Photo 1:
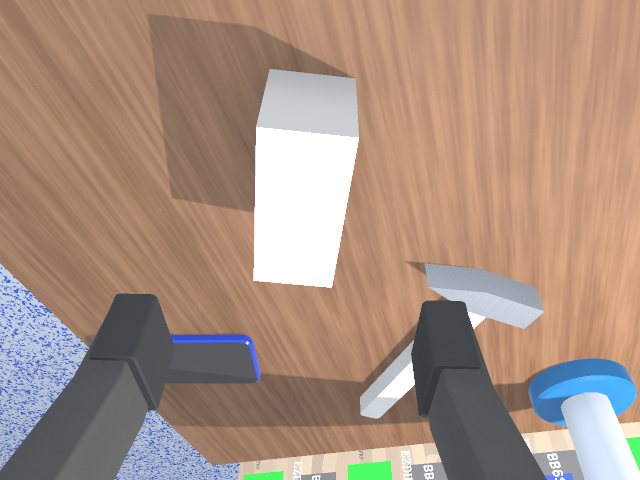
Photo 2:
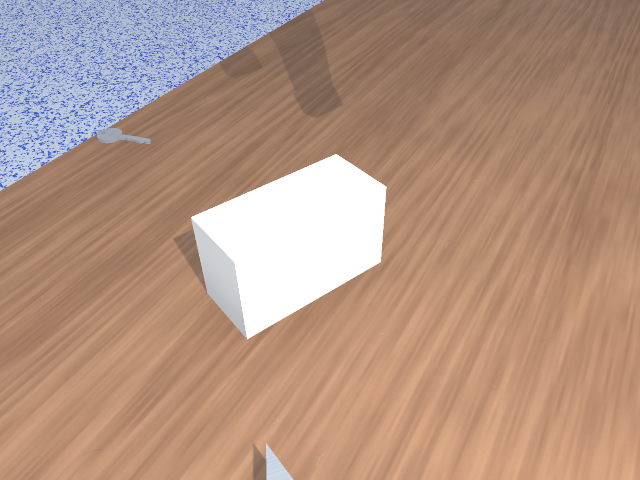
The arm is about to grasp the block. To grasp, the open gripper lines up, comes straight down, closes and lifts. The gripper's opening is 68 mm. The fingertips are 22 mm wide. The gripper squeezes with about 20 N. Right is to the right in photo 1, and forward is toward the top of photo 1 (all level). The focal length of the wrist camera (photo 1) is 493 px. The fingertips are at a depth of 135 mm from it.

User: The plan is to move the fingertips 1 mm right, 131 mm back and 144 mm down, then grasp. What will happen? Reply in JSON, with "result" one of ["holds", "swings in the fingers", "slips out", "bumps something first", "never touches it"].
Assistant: {"result": "never touches it"}

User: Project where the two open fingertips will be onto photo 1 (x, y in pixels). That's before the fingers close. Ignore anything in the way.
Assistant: (265, 269) and (367, 271)

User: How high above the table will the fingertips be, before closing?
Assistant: 30 mm
